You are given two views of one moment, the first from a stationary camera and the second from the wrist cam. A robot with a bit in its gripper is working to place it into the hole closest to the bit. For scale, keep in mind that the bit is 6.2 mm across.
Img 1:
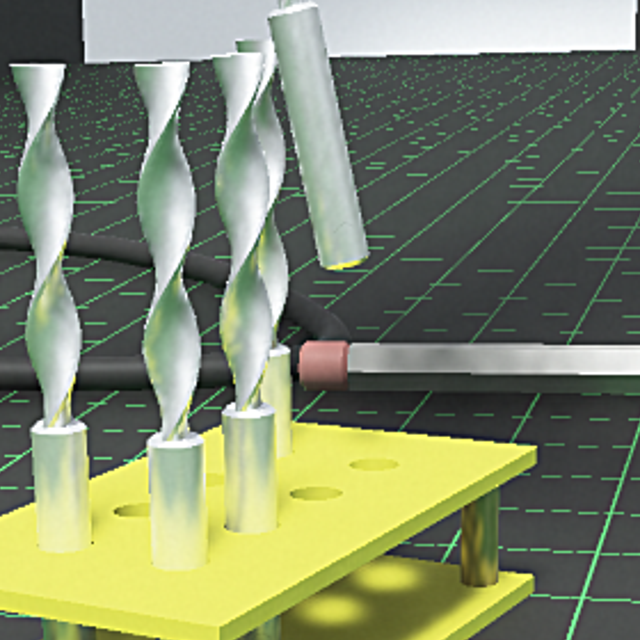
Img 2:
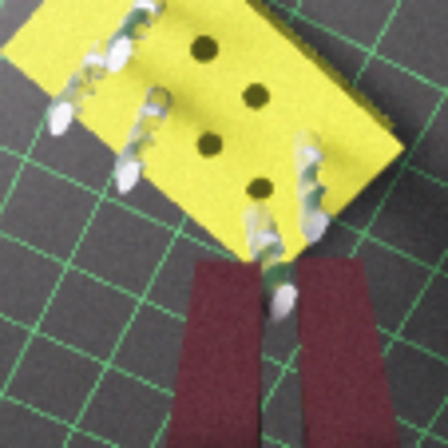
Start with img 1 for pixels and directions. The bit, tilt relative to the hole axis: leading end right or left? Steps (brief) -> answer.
Leading end at (345,264)
30 mm back along its center line: (295,24)
If it were straight, that would be at (342,17)
The difference has a component of 47.7 px left
At about 8.26 px/mm, that's 47.7 / 8.26 = 5.8 mm
Its back end leans asin(5.8 / 30) = 11° that way, so its leading end points right
Final answer: Right
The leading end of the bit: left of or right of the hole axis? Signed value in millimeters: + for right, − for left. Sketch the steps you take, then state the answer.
Leading end at (345,264), hole at (374,464)
Gap along the axis ≈ 26.2 mm
Pushed straight in, it lands at (348,466)
Its miss has a component of 25.7 px left
Scale that way ≈ 7.76 px/mm
Offset = 25.7 / 7.76 = 3.3 mm
Final answer: -3.3
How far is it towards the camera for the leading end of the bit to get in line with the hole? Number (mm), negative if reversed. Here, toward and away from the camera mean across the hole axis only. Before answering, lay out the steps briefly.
Img 1: leading end at (345,264), hole at (374,464)
Img 2: leading end at (258,216), hole at (260,190)
Let g be the gap along the axis, d the offset away from img 1's camera, and s the offset to the right in img 1
s ≈ -3.3 mm
In img 1 it looks 25.2 mm out along the axis: 0.97 g + 0.25 d = 25.2
In img 2 it looks -0.2 mm across the axis (right is positive): 0.97 d - 0.24 s = -0.2
Solving: g = 26.2 mm, d = -1.0 mm
Final answer: -1.0
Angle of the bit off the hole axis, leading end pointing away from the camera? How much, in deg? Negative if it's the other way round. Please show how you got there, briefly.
If it were straight, the bit would be seen about 81° from end-on
It's seen about 82° from end-on
Its back end leans 82 - 81 = 1° farther from the camera, so its leading end points closer to the camera
Final answer: -1
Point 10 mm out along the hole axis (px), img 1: (373,388)
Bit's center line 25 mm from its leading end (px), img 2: (264,240)
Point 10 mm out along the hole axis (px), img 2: (259,205)
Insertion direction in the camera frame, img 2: [0.00, -0.28, 0.96]
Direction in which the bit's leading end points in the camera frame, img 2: [-0.06, -0.10, 0.99]
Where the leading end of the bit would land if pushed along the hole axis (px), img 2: (259,175)
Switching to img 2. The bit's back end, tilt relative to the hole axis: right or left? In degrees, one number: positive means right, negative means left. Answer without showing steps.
3
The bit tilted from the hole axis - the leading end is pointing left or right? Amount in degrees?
3° left
